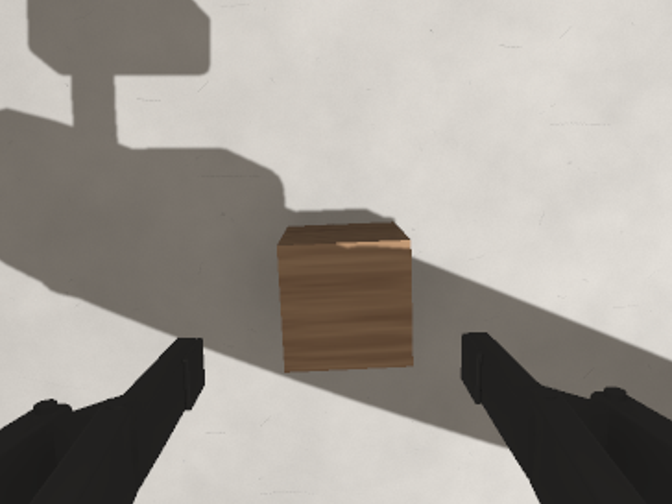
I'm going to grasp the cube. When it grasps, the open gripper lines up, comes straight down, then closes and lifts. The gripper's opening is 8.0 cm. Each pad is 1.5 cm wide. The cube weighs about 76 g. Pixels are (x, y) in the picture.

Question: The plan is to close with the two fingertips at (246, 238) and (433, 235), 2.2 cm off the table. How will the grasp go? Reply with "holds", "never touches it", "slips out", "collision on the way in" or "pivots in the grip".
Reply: holds
